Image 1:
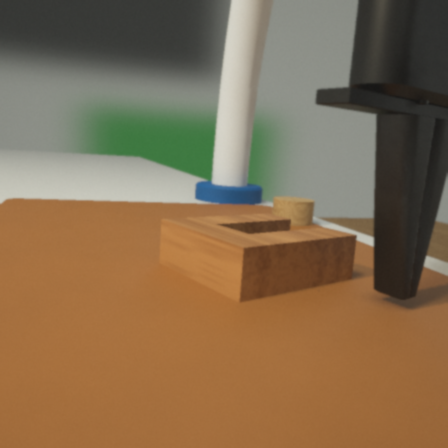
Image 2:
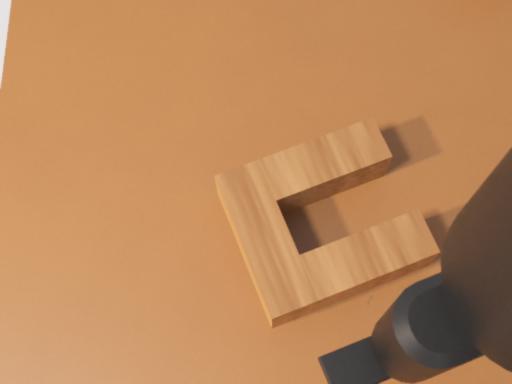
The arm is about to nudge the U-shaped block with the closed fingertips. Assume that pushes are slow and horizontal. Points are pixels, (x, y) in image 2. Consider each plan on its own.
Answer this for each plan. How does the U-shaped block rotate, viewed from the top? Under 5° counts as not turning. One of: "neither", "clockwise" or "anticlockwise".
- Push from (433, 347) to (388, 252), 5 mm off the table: anticlockwise
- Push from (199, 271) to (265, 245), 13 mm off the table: neither
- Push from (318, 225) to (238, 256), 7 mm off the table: neither
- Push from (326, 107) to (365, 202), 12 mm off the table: clockwise
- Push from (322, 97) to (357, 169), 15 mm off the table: clockwise
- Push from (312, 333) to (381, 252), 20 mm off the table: anticlockwise
